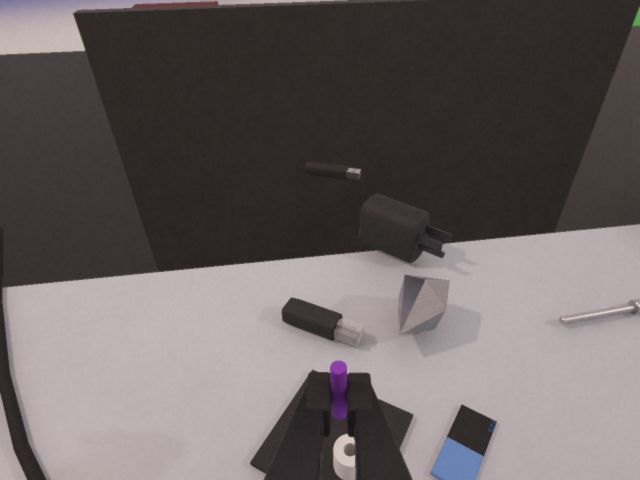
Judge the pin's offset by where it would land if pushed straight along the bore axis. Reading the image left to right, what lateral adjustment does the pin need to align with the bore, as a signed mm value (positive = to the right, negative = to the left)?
+4.7 mm
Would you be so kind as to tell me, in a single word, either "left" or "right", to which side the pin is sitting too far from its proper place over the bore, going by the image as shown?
left
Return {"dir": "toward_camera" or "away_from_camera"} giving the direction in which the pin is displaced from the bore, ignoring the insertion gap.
{"dir": "toward_camera"}
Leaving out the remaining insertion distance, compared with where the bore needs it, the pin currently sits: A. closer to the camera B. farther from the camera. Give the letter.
A
